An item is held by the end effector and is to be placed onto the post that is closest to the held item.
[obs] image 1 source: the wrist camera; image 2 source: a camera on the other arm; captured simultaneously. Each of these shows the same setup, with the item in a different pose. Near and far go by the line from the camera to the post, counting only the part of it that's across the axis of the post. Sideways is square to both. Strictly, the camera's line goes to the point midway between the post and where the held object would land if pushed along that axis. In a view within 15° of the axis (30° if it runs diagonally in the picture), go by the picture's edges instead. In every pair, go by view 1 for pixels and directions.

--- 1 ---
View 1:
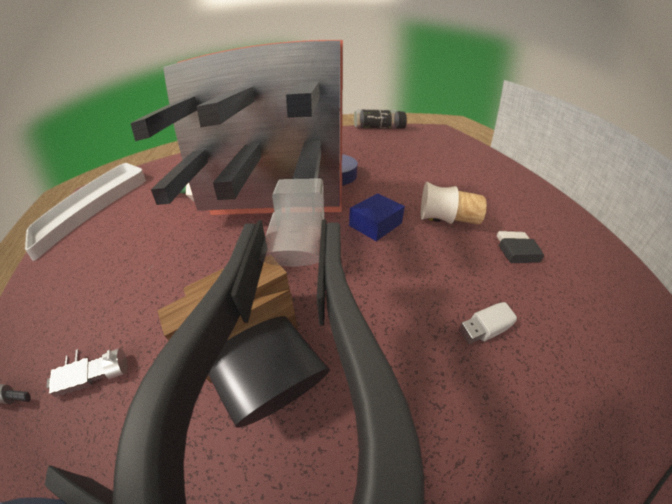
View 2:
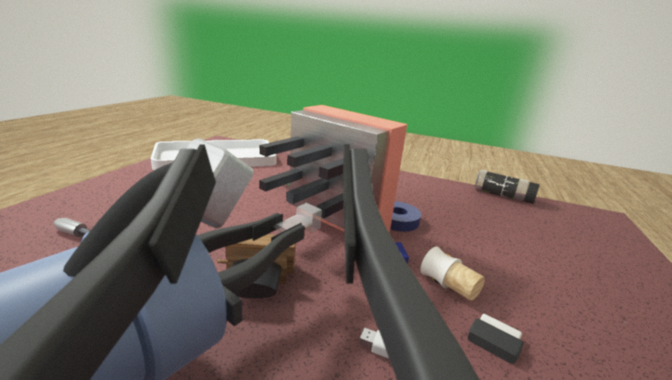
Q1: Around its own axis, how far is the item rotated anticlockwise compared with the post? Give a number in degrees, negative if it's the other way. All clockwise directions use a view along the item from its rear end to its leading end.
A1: 0
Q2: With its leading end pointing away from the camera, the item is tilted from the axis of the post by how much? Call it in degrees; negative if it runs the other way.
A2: 0
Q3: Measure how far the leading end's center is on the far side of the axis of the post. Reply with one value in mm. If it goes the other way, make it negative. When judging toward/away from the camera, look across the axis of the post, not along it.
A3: 0.0
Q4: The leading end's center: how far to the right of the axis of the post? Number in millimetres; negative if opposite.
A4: 0.0
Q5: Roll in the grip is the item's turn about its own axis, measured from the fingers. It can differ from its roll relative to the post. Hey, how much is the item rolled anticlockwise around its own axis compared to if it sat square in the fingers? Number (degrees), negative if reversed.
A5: 0
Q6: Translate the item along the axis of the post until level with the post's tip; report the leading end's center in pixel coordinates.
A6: (304, 187)

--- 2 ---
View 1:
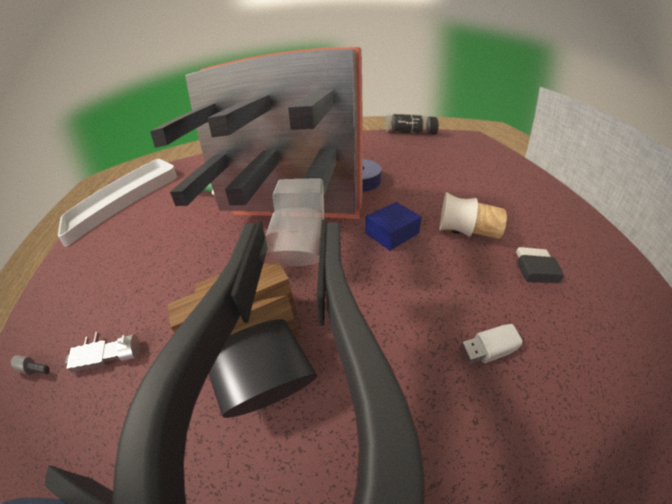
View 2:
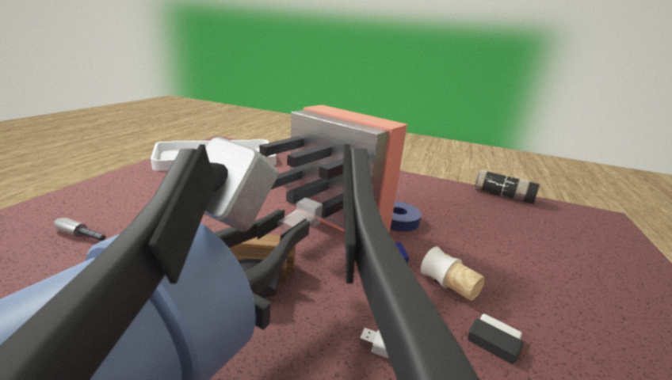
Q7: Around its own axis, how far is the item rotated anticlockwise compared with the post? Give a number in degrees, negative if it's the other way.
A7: -2
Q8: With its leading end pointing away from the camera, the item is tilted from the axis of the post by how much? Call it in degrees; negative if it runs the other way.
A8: 3
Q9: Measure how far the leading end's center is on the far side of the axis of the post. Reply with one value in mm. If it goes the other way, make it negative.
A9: -4.5
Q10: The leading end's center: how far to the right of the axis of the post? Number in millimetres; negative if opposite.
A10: -2.6
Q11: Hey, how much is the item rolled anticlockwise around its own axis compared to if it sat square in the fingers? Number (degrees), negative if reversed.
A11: 0
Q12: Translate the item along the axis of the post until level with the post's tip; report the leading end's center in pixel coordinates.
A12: (307, 186)

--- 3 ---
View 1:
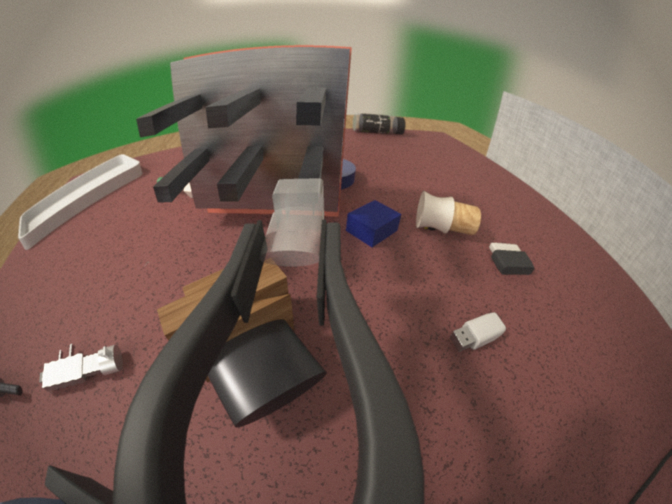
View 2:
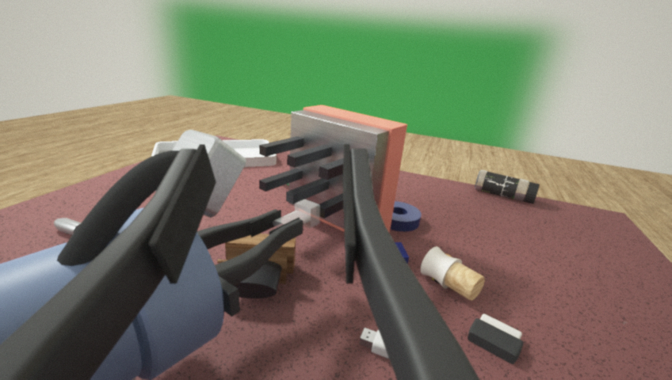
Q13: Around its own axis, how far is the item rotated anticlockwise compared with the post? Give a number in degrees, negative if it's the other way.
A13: 3
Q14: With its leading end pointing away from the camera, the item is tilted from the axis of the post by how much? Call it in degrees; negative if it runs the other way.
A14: 0
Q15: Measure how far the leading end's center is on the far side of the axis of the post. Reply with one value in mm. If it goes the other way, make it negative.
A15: -3.1
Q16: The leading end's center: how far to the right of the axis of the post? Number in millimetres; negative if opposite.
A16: -2.1
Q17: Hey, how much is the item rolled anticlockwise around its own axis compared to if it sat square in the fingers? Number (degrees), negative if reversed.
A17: 0
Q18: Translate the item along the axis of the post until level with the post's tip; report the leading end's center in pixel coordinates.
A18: (304, 187)

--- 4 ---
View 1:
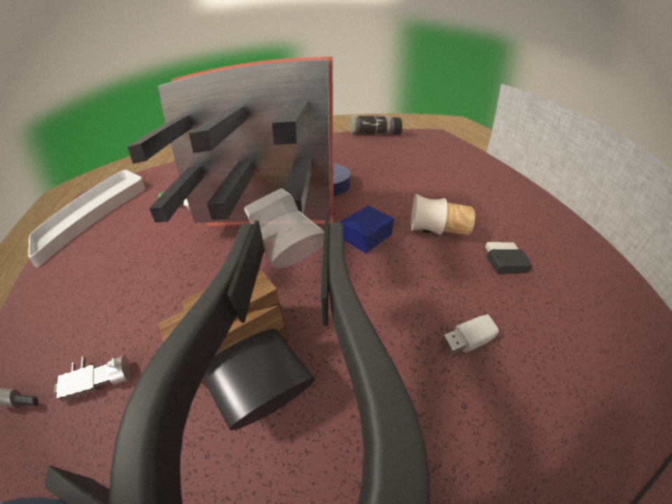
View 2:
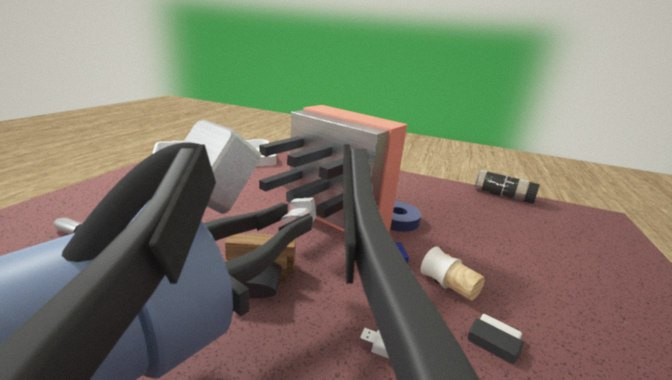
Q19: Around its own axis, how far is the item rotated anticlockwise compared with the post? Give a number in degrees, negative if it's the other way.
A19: 15
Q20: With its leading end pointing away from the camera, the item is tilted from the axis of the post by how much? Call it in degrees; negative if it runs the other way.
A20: 23
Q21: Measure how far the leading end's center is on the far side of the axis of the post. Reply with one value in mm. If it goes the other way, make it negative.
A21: -2.8
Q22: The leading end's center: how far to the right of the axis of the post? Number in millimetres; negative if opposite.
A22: -7.6
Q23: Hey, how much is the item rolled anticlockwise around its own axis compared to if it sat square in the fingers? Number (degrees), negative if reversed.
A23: 19
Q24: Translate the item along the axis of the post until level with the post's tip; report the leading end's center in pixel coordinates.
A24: (277, 199)

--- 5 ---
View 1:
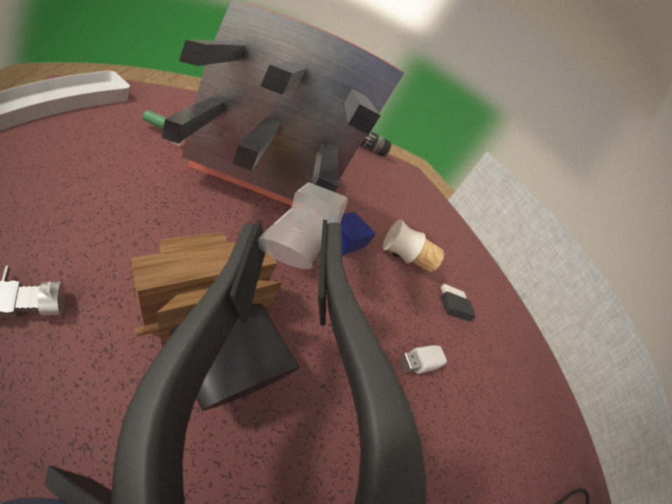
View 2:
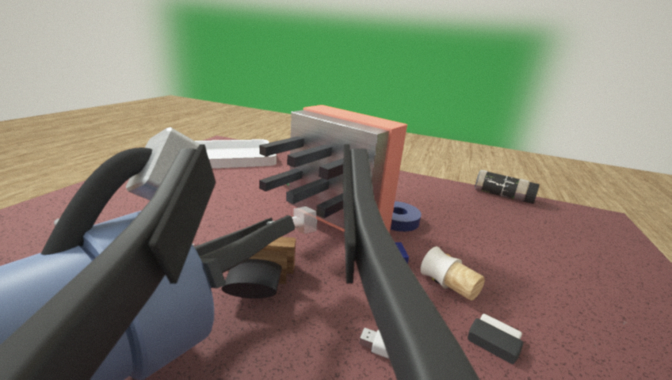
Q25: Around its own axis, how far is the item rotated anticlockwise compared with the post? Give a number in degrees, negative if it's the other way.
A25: 11
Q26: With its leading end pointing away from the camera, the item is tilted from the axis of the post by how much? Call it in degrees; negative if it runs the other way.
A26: 8
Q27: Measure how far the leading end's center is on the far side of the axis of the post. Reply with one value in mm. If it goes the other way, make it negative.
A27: 1.8
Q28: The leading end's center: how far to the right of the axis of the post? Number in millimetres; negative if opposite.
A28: -0.1
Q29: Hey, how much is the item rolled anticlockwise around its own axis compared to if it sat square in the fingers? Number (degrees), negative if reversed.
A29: -17
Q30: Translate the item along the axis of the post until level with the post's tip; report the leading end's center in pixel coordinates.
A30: (323, 193)

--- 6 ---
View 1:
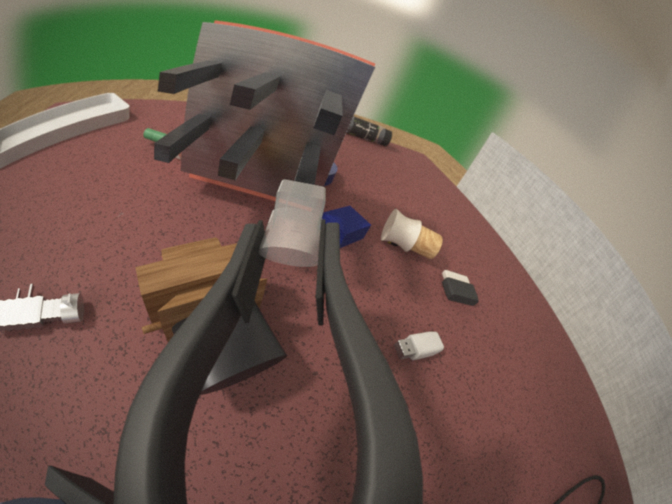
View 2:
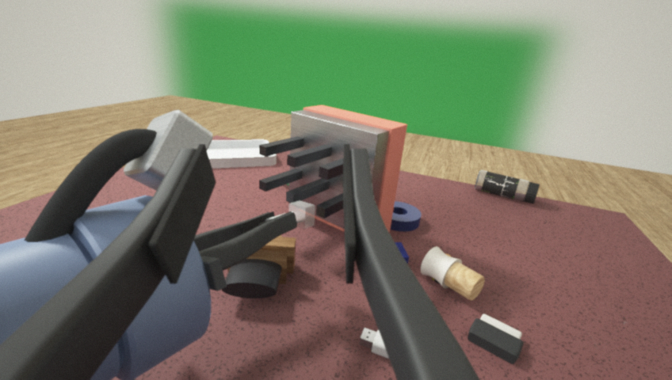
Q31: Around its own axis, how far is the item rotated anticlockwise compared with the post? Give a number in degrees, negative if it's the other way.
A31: 7
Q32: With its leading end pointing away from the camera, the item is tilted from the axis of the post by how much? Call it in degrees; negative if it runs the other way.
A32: 6
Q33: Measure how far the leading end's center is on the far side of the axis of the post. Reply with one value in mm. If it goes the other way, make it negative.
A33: -5.3
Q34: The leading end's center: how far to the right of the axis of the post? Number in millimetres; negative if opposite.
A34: 0.4
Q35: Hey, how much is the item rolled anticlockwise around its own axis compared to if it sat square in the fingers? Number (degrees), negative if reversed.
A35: -13
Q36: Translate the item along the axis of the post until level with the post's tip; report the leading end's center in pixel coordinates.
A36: (305, 181)
